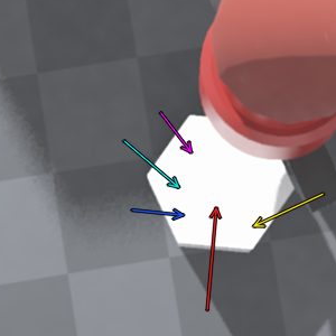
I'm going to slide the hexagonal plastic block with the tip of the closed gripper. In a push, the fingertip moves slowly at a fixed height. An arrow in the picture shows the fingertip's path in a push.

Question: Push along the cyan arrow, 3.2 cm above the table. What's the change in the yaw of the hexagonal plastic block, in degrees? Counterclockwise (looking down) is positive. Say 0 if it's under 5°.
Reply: 18
